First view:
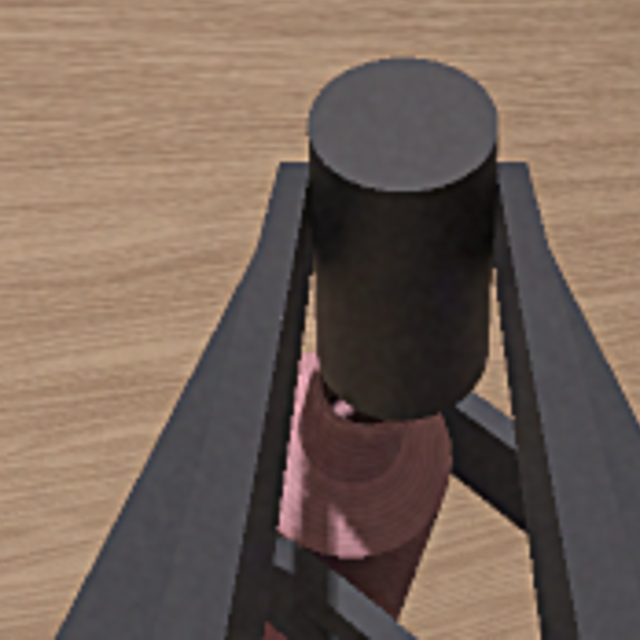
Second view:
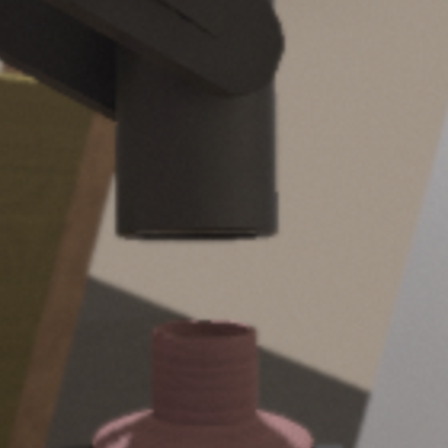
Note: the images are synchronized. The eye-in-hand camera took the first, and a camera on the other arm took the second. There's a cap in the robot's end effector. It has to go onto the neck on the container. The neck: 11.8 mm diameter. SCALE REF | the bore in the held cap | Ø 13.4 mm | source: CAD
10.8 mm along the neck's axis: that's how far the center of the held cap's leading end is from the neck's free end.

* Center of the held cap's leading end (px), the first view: (402, 347)
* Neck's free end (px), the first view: (364, 382)
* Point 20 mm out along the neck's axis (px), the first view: (399, 267)
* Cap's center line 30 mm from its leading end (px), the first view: (403, 128)
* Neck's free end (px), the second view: (205, 329)
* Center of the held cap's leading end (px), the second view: (197, 236)
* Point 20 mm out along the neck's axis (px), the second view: (208, 150)
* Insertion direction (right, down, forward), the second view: [-0.02, 1.00, 0.02]
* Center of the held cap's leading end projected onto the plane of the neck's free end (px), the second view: (195, 334)
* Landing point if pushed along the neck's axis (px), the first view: (383, 407)
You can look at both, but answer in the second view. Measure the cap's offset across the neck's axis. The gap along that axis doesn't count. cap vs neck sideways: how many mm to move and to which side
1.1 mm, right
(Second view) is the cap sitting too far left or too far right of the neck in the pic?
too far left
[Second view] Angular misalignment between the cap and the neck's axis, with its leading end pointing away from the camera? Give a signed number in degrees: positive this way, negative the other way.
-12
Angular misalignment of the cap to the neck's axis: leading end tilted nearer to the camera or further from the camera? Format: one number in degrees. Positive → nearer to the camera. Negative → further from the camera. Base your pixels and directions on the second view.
12
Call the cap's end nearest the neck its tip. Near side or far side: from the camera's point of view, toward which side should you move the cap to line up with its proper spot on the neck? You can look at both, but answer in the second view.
Far side
